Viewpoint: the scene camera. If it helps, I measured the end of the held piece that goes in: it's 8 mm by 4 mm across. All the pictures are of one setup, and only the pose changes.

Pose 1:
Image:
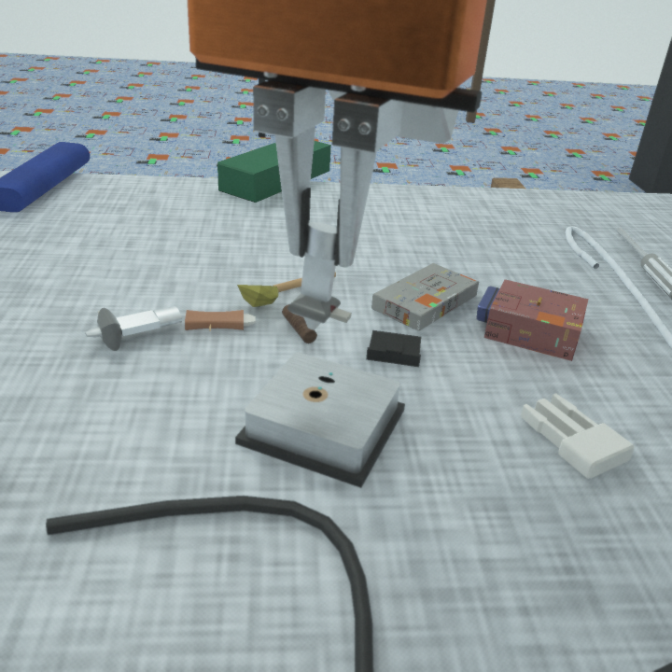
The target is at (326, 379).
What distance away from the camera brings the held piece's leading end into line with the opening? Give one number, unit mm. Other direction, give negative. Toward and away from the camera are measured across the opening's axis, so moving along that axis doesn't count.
-2.8
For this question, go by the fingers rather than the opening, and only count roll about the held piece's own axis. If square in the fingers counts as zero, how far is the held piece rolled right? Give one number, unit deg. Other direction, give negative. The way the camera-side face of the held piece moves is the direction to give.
0
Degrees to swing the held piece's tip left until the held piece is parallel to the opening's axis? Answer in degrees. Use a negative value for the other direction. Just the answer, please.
-4
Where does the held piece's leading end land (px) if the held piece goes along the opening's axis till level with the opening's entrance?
(309, 375)
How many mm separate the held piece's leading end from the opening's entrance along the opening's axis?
27.1 mm

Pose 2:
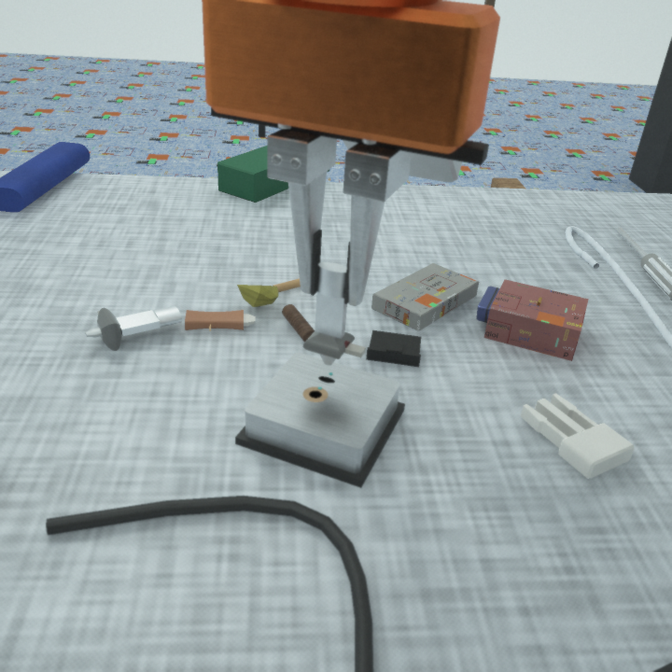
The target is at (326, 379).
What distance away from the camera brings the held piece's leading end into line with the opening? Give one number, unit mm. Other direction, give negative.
0.0
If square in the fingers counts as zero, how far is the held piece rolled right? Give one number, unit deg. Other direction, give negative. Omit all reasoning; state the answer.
0
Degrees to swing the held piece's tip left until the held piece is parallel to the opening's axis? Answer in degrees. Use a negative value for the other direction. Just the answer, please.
0
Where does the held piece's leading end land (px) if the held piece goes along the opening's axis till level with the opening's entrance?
(326, 379)
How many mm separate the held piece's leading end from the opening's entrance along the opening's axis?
9.3 mm

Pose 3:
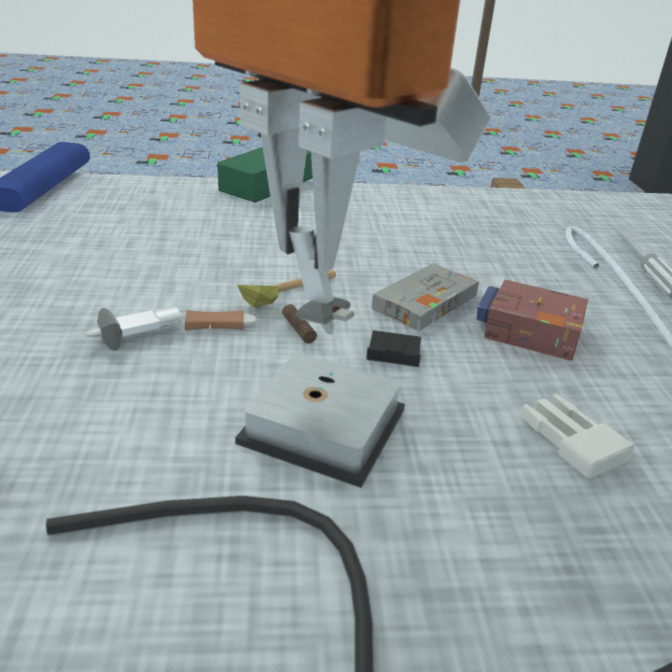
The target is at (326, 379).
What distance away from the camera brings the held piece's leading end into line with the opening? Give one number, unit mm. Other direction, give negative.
0.0
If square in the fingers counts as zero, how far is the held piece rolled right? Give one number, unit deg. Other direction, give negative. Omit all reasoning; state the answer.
1
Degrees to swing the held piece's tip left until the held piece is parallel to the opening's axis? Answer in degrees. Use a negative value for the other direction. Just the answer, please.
17
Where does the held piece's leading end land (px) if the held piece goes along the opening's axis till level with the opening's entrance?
(326, 379)
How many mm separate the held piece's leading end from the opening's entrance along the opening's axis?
26.5 mm

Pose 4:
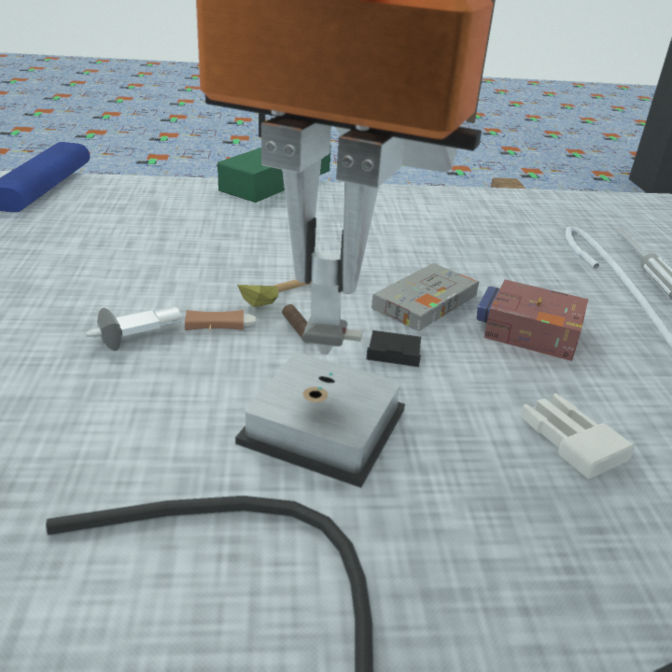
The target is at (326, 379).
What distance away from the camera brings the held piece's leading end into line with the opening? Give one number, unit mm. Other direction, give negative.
-3.0
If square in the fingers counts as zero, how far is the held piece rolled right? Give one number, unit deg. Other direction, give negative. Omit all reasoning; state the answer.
14
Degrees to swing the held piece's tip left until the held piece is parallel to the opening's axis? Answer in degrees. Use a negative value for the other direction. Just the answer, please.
1
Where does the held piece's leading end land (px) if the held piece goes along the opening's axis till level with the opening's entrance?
(323, 375)
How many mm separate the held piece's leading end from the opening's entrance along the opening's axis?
13.2 mm

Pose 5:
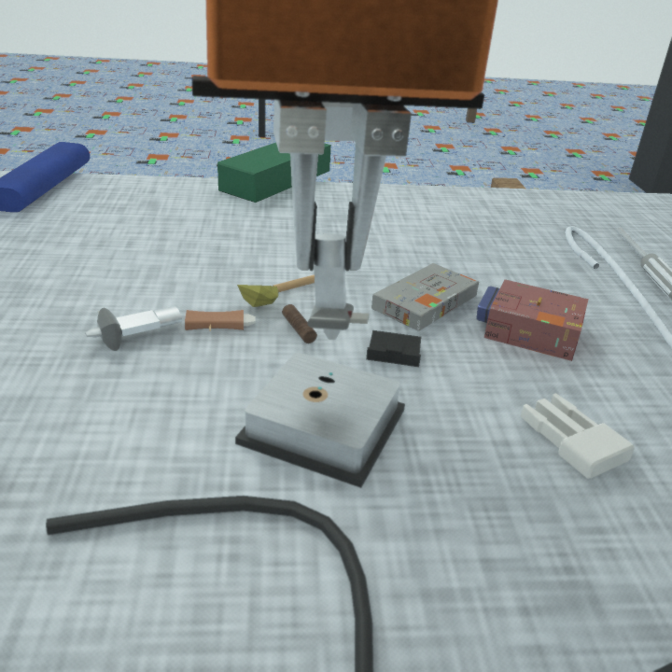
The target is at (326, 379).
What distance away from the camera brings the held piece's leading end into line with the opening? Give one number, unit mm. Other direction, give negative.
-3.4
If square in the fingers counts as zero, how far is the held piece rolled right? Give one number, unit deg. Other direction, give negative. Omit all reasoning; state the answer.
-18
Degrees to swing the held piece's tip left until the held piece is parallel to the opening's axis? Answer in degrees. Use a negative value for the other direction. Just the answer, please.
5
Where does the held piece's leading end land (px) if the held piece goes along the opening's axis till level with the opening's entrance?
(329, 375)
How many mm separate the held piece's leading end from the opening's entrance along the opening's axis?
21.5 mm

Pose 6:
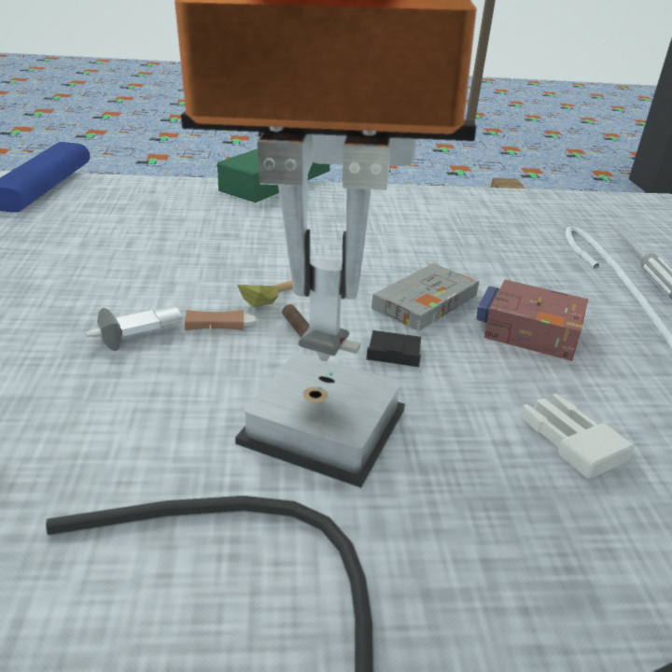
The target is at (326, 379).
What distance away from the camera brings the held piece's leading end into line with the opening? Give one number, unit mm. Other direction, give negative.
-0.9
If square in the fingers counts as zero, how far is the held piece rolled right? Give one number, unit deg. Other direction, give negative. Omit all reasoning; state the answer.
-16
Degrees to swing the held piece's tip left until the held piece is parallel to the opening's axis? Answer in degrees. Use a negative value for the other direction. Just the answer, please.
1
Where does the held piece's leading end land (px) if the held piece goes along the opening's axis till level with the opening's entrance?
(322, 378)
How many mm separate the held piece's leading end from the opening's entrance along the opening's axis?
10.9 mm

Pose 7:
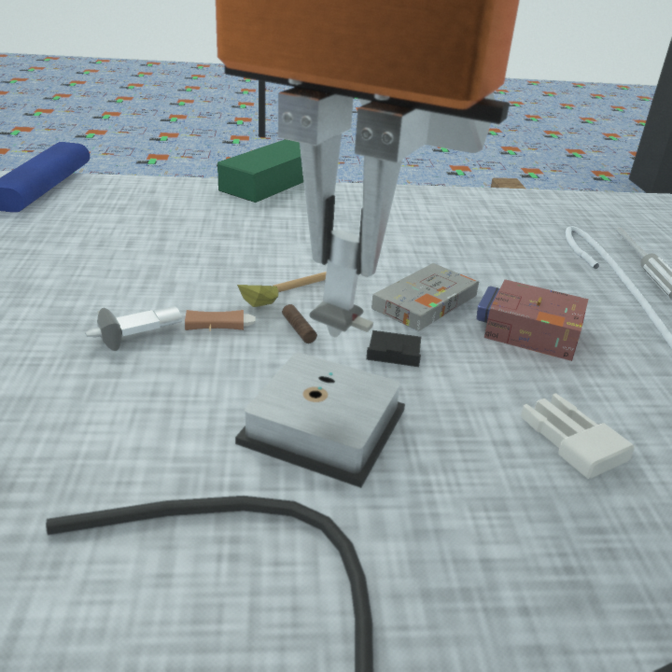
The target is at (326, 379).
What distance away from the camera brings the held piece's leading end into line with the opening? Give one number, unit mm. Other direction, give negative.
0.6
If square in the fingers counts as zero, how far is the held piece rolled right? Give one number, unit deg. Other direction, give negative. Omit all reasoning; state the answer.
0
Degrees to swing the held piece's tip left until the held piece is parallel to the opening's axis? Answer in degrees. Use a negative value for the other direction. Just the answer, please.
-3
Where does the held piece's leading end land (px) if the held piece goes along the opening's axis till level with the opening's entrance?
(330, 380)
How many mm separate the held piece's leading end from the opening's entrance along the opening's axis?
25.8 mm
